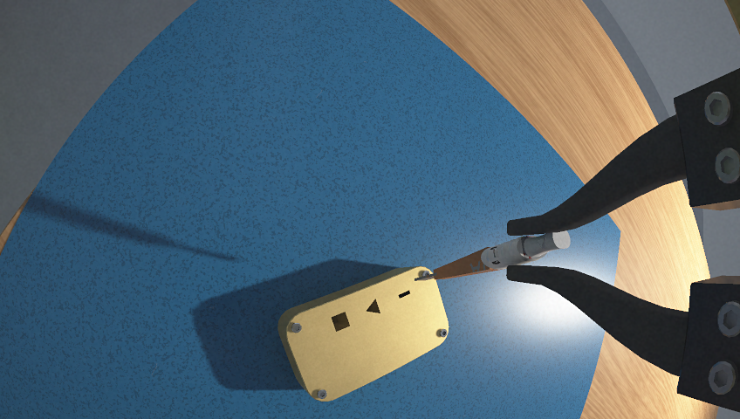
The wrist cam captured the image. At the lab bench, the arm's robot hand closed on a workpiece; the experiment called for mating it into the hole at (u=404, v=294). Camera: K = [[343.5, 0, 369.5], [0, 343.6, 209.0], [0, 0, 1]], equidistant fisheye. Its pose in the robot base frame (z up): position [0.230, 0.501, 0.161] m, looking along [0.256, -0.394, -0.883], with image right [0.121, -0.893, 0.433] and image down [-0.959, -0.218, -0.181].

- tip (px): [419, 279]
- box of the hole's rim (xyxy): [398, 290, 410, 298]
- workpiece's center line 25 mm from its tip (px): [454, 270]
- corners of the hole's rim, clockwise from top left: [398, 295], [409, 290], [410, 293], [399, 298]
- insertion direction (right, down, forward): [-0.43, 0.18, 0.88]
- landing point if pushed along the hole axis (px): [399, 279]
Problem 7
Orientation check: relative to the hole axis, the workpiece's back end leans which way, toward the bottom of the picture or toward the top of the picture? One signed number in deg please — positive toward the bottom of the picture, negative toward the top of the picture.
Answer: -7
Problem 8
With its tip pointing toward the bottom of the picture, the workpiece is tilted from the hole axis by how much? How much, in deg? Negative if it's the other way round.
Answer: 7
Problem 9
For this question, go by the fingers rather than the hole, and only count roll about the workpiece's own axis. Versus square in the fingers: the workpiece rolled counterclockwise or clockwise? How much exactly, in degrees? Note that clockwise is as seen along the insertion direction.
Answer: 0°
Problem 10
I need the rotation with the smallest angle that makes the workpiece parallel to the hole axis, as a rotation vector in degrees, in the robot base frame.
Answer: [3, -7, 0]
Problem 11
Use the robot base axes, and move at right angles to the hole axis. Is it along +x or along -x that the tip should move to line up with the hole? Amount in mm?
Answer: -x, 6.6 mm
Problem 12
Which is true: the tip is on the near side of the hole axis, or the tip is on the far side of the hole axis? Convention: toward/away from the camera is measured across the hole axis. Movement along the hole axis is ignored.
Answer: near side
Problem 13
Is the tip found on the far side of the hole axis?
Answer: no
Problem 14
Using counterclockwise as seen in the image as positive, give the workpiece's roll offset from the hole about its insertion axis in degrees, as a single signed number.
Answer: -19
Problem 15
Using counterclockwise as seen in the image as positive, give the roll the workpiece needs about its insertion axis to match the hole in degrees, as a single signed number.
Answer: 19
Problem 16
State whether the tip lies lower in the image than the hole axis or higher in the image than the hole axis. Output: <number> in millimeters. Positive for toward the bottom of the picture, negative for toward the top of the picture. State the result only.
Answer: -6.9
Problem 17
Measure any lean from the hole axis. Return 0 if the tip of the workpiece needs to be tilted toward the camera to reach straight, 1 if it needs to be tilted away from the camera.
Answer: 0
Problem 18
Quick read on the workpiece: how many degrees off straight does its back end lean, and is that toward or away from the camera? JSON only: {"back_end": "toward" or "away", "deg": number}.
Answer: {"back_end": "toward", "deg": 3}
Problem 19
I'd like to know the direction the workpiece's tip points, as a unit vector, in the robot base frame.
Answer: [-0.12, -0.06, -0.99]
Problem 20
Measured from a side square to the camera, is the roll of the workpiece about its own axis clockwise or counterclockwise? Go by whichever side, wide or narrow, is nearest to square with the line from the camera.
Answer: clockwise
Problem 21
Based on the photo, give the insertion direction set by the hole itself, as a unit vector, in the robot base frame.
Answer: [0.00, 0.00, -1.00]
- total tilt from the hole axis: 8°
